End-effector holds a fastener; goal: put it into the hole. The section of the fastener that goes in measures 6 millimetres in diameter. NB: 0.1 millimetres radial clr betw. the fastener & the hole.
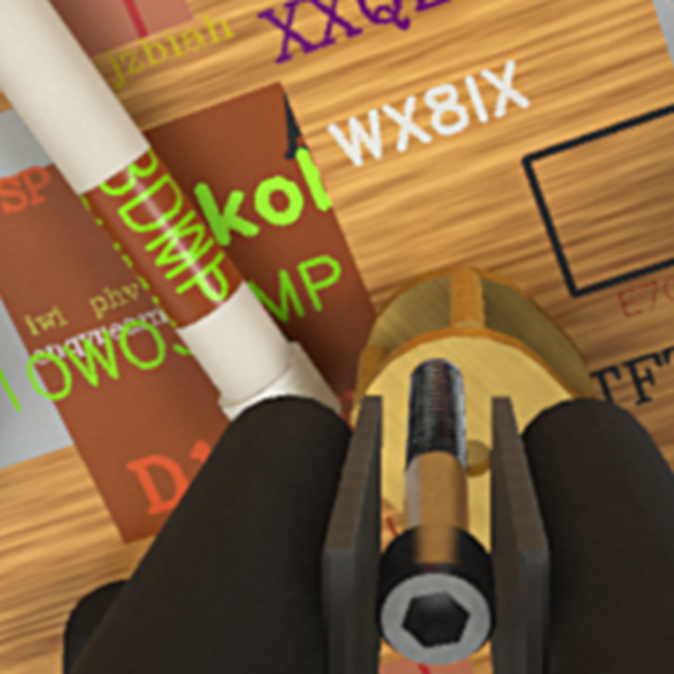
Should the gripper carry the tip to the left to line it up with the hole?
no
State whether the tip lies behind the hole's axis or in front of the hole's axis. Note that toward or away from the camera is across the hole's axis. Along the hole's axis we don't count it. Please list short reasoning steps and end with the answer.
Tip at [436, 380], hole at [471, 458]
Gap along the axis ≈ 29.4 mm
Pushed straight in, it lands at [436, 271]
Its miss has a component of 188.1 px toward the viewer
Scale that way ≈ 6.49 px/mm
Offset = 188.1 / 6.49 = 29.0 mm
=> in front
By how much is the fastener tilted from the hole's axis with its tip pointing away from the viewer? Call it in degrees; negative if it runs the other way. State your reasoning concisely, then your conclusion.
If it were straight, the fastener would be seen about 29° from end-on
It's seen about 29° from end-on
Its back end leans 29 - 29 = 0°
=> 0
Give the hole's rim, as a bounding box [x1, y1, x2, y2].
[450, 439, 493, 477]
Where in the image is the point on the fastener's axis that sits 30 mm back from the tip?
[435, 571]
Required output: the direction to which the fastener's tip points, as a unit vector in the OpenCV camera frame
[0.02, -0.25, 0.97]
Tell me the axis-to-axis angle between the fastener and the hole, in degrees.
0 degrees
